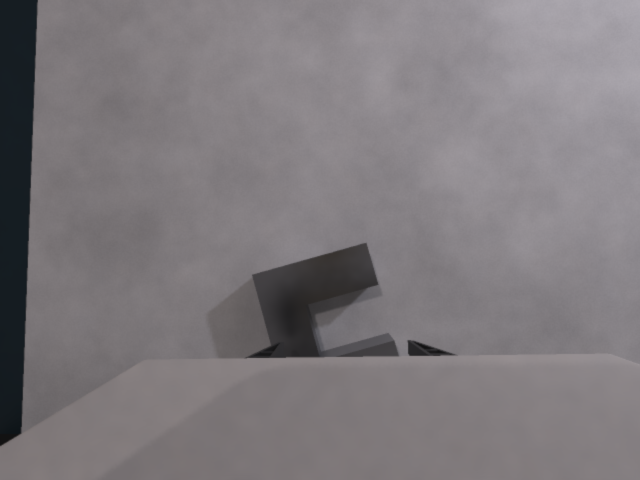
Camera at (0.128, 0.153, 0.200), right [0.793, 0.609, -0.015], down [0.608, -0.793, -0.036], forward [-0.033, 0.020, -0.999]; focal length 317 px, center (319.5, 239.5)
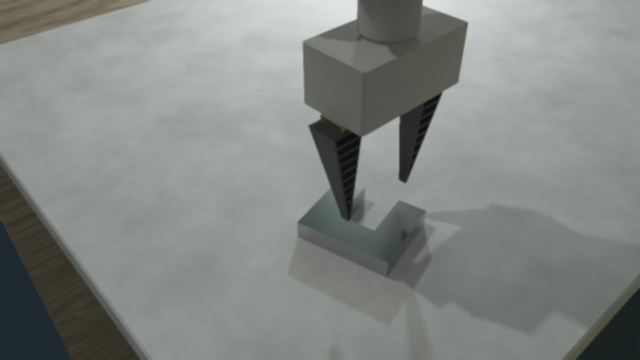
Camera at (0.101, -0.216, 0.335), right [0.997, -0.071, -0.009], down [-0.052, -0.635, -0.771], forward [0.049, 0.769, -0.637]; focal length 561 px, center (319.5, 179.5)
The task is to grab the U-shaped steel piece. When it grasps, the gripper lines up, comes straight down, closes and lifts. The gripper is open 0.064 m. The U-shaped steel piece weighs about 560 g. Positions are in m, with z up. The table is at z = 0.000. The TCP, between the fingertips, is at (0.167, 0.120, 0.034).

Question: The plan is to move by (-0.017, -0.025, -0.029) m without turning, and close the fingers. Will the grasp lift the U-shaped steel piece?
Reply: No.

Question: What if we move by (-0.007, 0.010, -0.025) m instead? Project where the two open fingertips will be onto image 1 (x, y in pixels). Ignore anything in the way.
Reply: (289, 315) and (397, 313)

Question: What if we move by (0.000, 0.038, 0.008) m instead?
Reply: (329, 291) and (458, 289)

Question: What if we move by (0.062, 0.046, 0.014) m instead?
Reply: (443, 361) and (581, 359)

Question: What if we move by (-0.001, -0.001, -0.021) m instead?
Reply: (286, 337) and (396, 336)

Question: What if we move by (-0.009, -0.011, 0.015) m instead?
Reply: (250, 364) and (386, 362)
